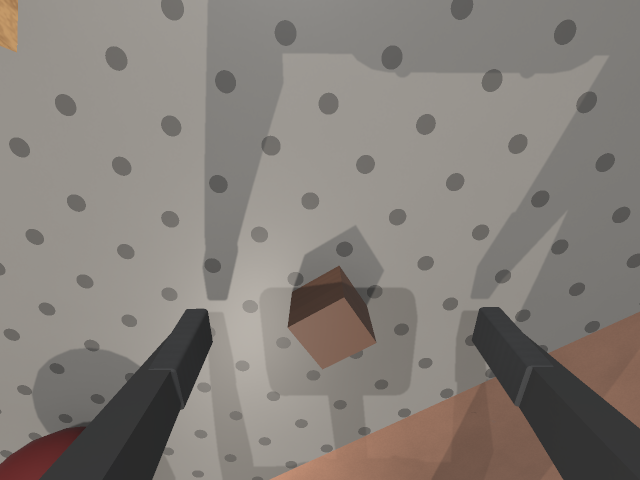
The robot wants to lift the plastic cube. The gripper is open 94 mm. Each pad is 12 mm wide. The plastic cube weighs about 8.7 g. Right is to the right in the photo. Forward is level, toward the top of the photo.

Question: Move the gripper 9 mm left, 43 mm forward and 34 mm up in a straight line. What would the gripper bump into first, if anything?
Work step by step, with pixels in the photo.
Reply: Path of the gripper's tip: (343, 325) to (321, 259)
Height above the table: 13 mm to 47 mm
Nothing is in the way.
Answer: Nothing
